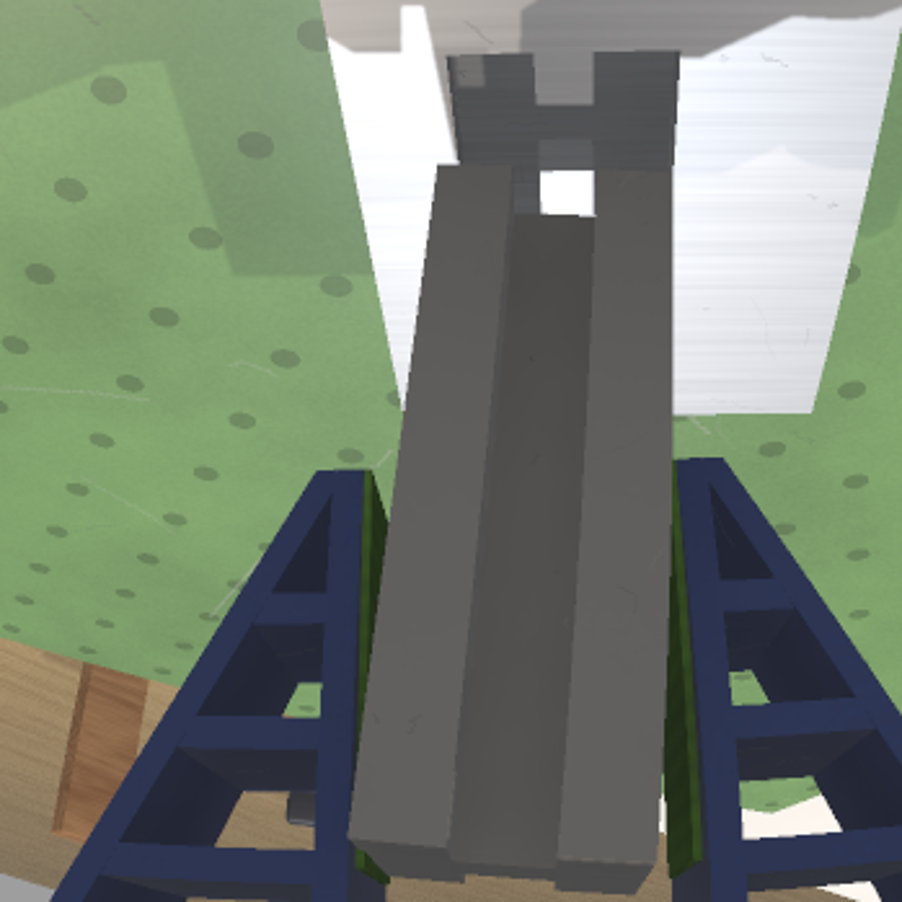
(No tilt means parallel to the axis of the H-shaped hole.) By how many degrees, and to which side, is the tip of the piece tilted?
3° to the right
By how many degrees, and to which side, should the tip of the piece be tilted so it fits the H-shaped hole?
3° to the left
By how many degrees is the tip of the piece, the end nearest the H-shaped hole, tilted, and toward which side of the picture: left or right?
3° to the right
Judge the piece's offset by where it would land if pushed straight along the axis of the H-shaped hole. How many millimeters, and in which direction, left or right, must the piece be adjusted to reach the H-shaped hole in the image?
1 mm, right
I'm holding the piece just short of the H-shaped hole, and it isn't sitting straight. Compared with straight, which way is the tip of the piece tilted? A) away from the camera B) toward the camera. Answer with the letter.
B
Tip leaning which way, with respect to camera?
Toward the camera.
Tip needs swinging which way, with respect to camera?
Away from the camera.
